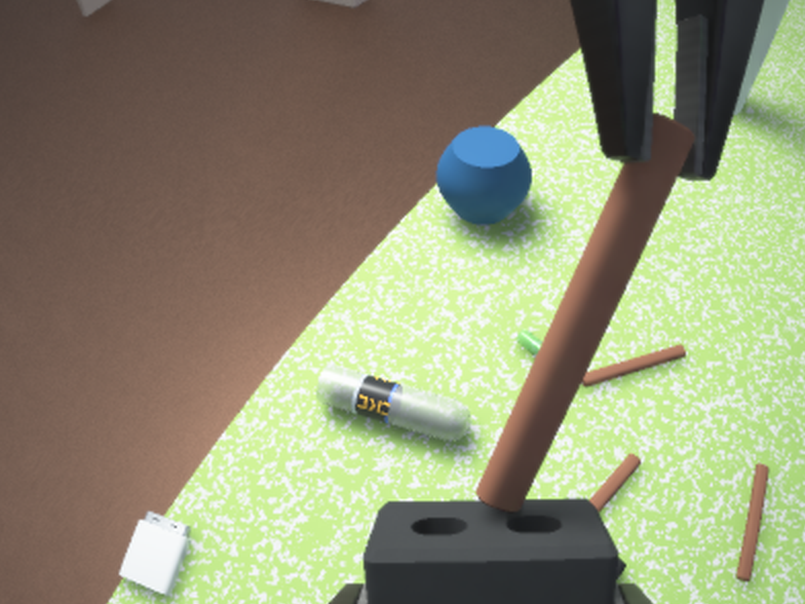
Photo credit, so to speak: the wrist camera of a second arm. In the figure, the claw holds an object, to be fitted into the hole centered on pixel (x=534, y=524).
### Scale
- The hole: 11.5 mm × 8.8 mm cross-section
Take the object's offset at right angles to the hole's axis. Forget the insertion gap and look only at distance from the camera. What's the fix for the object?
Move it toward the camera.

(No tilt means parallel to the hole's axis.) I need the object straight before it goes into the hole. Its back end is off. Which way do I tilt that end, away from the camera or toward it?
Away from the camera.

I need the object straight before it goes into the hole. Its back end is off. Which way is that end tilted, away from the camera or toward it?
Toward the camera.

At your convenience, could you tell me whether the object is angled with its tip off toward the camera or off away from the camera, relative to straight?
Away

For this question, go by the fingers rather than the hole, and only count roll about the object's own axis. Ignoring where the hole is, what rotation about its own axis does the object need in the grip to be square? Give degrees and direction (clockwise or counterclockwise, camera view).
23.3° counterclockwise

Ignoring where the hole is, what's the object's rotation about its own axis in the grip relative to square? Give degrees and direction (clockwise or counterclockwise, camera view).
23.3° clockwise

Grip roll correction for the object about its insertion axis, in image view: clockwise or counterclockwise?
counterclockwise

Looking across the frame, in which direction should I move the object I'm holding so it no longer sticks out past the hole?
To the right.

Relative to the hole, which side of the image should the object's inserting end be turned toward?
Right

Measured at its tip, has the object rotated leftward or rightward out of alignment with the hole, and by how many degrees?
Leftward, 22.9°

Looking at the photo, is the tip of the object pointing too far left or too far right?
It's pointing too far left.
